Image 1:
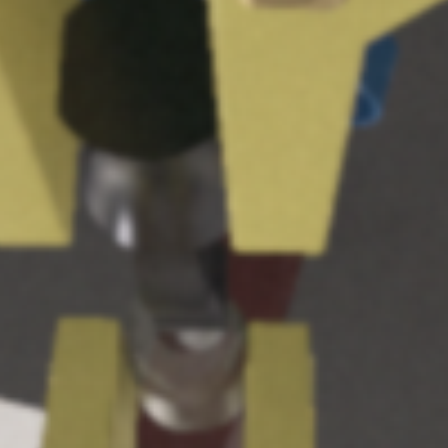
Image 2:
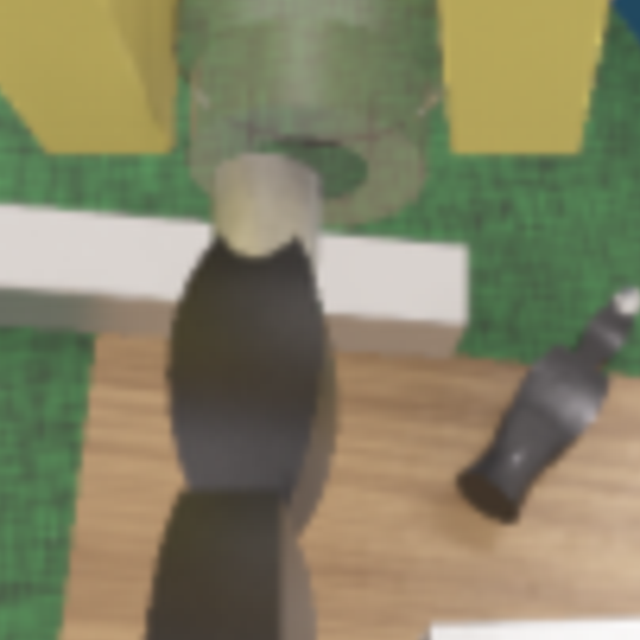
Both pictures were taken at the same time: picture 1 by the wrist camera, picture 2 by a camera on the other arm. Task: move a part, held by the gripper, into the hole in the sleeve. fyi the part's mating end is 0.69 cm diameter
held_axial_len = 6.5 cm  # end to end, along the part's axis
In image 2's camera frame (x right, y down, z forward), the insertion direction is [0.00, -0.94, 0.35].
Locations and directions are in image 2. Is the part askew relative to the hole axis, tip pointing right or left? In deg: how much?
0 deg
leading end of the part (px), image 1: [199, 325]
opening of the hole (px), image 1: [182, 325]
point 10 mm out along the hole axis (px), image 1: [175, 300]
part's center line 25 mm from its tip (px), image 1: [184, 253]
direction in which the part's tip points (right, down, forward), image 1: [-0.02, 0.21, 0.98]
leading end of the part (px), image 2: [268, 179]
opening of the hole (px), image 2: [307, 170]
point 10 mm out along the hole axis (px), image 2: [300, 312]
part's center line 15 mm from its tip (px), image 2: [255, 397]
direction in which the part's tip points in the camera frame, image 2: [0.00, -0.94, 0.35]
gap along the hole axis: 0.8 mm
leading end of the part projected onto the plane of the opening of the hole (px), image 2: [268, 169]
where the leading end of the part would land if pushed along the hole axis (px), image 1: [200, 327]
